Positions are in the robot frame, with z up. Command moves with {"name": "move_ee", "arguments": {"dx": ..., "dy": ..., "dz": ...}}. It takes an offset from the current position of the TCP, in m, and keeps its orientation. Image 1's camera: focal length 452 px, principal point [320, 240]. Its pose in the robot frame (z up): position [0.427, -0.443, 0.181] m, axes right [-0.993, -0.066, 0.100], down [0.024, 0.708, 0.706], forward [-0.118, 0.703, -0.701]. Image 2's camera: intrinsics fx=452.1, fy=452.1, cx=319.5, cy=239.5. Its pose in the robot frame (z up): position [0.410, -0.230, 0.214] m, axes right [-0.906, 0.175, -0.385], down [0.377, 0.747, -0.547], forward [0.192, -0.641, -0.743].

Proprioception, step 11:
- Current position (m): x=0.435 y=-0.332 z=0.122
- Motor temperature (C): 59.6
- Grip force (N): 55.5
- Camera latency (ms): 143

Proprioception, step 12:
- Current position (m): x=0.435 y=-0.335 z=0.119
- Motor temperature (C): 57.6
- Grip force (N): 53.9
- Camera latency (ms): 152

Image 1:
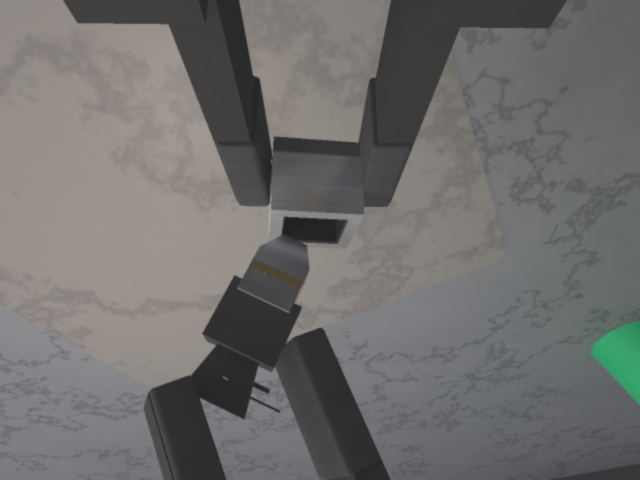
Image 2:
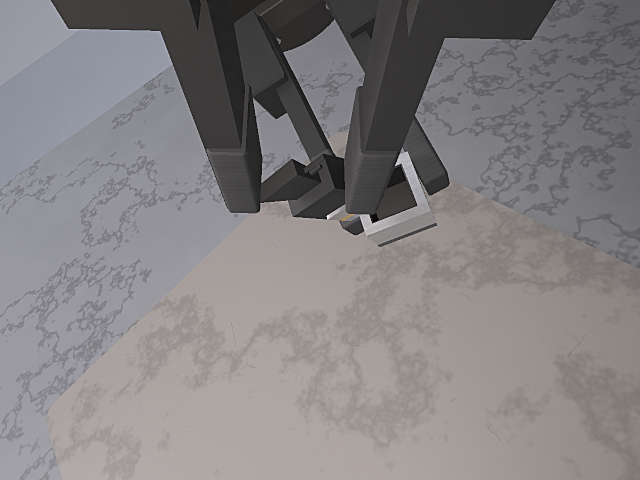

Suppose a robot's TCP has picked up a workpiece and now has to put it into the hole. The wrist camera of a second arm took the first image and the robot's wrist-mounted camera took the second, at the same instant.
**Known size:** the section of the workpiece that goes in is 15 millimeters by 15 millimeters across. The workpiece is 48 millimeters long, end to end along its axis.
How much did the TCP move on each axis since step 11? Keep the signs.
x=0.000 y=-0.003 z=-0.003
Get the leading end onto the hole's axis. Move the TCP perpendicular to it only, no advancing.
{"name": "move_ee", "arguments": {"dx": -0.005, "dy": 0.000, "dz": 0.000}}
